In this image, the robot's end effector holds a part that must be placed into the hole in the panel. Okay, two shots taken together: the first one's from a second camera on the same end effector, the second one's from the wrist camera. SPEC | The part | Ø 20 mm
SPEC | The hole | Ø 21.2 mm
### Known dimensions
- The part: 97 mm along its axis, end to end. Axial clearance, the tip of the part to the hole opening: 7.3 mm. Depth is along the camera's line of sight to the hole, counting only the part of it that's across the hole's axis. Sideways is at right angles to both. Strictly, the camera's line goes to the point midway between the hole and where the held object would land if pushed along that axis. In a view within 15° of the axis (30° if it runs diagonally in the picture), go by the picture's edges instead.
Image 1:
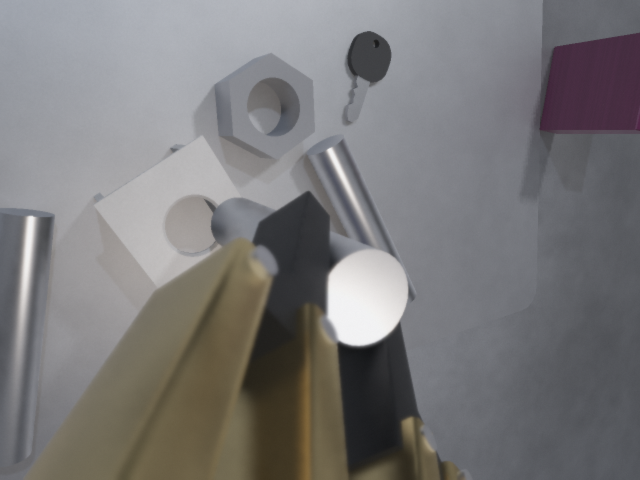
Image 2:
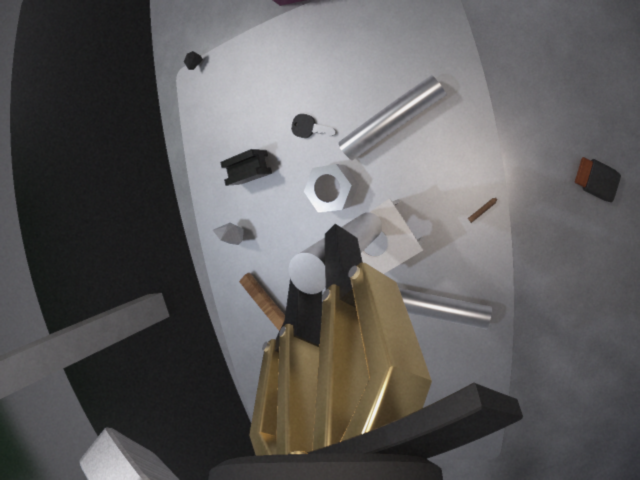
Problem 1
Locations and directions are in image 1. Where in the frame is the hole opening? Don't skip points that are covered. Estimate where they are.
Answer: (194, 225)
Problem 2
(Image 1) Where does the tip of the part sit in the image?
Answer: (237, 224)
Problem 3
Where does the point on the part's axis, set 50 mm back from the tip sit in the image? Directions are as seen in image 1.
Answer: (285, 251)
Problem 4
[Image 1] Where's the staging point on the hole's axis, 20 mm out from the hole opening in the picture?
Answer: (210, 235)
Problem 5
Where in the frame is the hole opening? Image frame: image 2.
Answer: (373, 243)
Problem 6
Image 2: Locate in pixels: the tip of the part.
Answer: (368, 226)
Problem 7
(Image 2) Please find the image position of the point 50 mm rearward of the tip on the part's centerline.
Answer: (344, 245)
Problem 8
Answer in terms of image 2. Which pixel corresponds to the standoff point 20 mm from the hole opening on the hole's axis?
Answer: (365, 249)
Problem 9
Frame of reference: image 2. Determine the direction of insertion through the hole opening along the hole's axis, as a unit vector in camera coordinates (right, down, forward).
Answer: [0.41, -0.20, 0.89]
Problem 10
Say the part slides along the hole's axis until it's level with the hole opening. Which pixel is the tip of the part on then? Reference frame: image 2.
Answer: (371, 224)
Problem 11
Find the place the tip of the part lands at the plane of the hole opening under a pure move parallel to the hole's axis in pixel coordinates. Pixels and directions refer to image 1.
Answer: (231, 221)
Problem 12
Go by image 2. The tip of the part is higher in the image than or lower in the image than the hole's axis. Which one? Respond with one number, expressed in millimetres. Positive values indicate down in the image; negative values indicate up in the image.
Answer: -13.9
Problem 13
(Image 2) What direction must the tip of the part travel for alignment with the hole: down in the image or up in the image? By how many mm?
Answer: Down, 13.9 mm
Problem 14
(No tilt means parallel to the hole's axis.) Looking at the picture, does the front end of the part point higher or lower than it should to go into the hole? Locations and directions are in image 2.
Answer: higher
